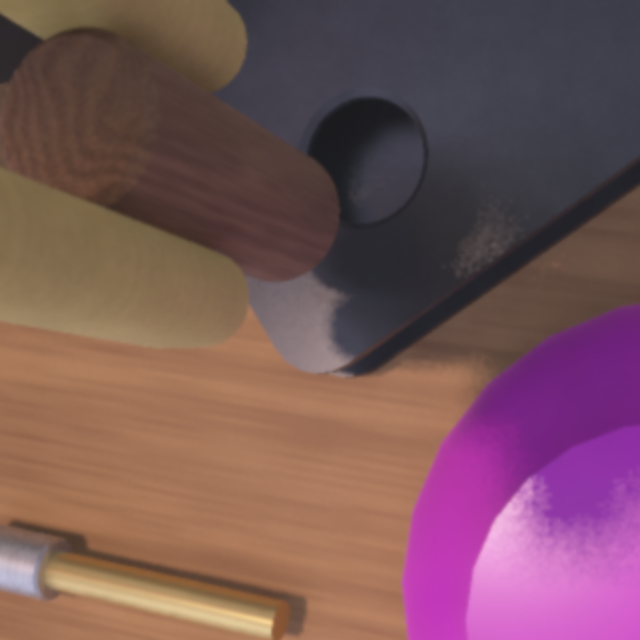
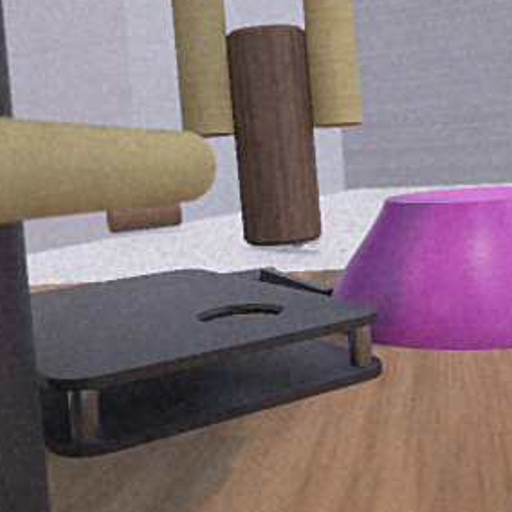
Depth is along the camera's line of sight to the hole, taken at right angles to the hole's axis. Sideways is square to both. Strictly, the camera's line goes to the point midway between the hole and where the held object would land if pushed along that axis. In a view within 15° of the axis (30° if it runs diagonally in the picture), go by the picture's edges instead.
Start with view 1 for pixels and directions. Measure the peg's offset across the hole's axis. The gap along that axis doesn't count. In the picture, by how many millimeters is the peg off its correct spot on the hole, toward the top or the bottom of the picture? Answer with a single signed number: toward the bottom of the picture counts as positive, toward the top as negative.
+12 mm

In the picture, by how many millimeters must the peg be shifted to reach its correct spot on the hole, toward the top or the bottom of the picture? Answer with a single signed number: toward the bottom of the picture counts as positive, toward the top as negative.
-12 mm
